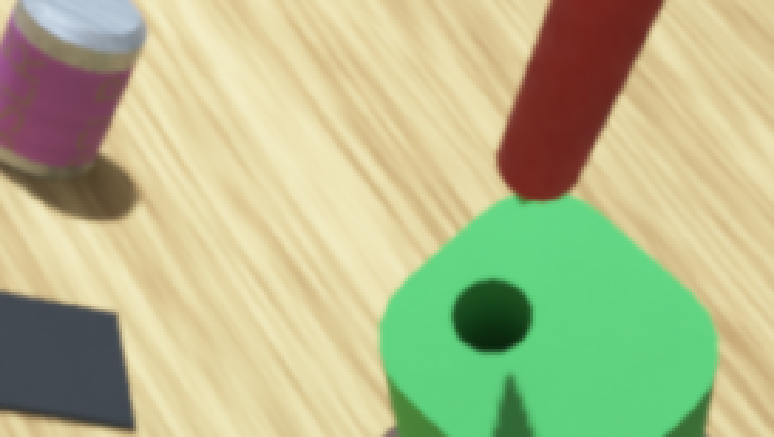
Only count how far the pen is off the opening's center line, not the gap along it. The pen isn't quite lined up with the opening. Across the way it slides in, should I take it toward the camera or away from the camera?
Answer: toward
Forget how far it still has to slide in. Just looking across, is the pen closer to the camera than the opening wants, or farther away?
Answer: farther away
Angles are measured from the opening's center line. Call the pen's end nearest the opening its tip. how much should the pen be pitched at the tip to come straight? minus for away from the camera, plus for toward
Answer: +8.2°
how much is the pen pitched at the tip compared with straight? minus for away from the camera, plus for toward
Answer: -8.2°
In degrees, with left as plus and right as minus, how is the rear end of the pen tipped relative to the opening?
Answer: -8.7°
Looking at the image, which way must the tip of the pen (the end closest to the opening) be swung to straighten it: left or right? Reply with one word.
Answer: right
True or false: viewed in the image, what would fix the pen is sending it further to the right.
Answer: False
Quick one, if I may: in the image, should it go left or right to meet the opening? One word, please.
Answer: left
